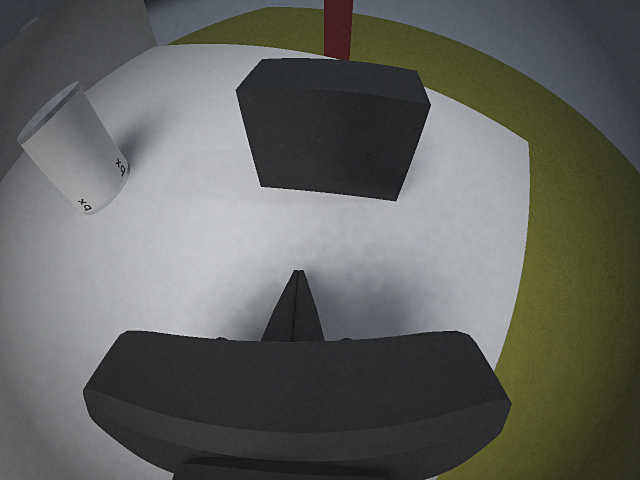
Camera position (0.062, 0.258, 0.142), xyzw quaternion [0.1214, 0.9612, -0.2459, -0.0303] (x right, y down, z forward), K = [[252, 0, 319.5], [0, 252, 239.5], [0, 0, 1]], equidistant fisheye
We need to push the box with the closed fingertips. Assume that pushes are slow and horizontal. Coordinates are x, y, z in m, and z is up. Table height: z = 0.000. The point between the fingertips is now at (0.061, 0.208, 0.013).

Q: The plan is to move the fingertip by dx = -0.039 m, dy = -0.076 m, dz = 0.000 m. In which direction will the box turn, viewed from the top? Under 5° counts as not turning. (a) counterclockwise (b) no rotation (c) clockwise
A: b
